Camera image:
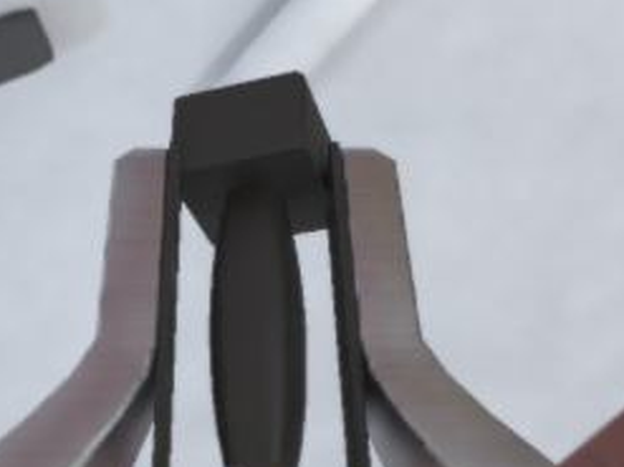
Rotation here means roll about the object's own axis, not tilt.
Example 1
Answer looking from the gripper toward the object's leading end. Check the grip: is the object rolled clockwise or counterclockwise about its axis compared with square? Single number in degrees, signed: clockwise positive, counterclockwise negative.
-18.9
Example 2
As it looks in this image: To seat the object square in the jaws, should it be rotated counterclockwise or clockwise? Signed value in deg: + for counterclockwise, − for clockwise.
-18.9
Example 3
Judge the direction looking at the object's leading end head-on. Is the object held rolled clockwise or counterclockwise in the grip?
Clockwise
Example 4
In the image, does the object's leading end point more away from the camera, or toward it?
Away
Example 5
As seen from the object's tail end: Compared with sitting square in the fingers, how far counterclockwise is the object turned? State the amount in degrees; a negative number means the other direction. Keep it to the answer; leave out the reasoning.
18.9
